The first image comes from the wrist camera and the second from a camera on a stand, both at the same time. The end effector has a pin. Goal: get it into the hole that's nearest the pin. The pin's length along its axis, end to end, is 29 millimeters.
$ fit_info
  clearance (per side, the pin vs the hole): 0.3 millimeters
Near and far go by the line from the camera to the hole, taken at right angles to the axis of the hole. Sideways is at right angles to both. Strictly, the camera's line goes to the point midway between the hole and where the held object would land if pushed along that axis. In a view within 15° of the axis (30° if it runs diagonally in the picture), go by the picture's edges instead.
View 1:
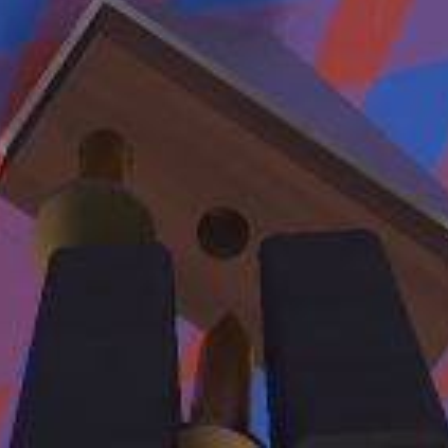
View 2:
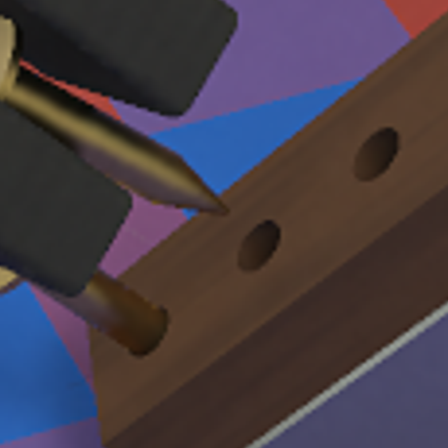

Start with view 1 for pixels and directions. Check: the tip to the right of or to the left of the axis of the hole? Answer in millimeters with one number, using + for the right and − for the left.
+0.1
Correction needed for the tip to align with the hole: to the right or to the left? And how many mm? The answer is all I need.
left, 0.1 mm
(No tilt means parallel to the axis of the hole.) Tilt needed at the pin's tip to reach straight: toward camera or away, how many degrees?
Toward, 4°
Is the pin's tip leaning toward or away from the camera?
It's leaning away from the camera.
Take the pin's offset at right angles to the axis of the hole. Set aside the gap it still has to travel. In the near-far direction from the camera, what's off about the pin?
It's too far from the camera.
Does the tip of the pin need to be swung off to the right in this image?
No.
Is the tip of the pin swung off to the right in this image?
Yes.
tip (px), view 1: [231, 314]
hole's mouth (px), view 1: [223, 233]
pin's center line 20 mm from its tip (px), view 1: [218, 435]
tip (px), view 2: [226, 212]
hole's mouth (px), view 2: [258, 246]
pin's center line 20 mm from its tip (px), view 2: [54, 117]
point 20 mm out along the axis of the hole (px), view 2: [111, 138]
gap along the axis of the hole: 7.9 mm
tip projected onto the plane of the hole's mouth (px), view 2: [283, 253]
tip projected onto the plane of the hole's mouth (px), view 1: [227, 272]
